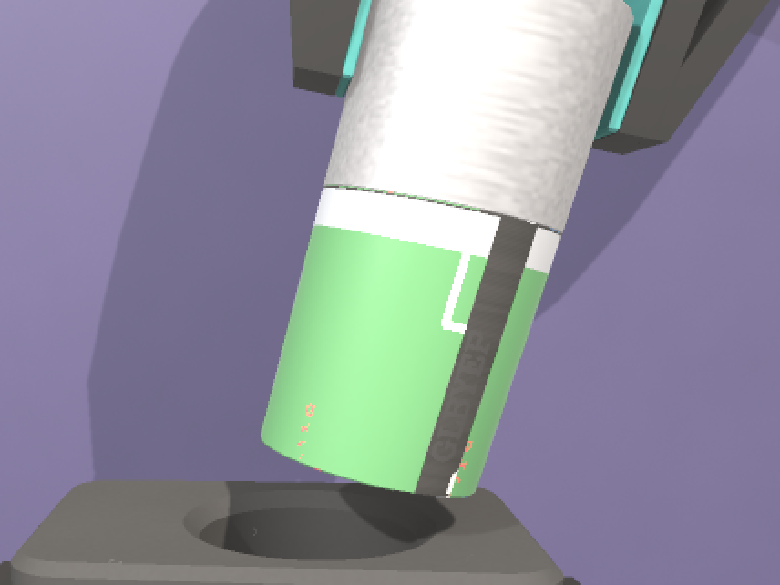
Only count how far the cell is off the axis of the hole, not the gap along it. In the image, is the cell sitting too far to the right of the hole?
Yes
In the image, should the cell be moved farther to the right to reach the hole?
No
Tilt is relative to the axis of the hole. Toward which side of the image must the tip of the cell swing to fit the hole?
Right
